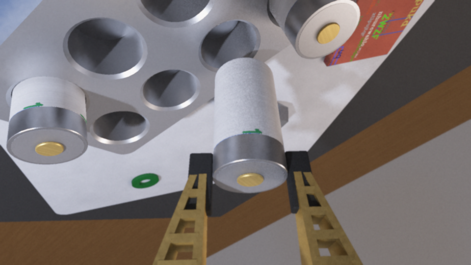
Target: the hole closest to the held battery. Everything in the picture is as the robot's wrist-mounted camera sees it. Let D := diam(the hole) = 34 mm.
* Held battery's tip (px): (244, 80)
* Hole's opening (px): (230, 48)
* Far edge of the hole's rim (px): (238, 66)
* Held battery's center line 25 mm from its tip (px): (246, 114)
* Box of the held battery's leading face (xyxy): [215, 57, 273, 100]
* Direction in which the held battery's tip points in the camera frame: [-0.02, -0.81, 0.58]
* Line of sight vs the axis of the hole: 44 deg
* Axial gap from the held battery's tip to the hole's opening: 2.0 cm
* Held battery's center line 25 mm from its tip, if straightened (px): (260, 114)
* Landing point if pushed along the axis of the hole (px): (233, 56)

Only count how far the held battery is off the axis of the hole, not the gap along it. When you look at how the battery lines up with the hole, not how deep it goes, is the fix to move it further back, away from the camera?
No

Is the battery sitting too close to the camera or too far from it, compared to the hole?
Too far

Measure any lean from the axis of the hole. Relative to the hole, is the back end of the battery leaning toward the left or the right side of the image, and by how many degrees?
Toward the left side, 15 degrees

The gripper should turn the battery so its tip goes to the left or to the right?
So the tip goes to the left.

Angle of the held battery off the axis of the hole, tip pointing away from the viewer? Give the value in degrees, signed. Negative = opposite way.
9

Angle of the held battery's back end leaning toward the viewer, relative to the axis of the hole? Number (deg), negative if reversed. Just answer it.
9
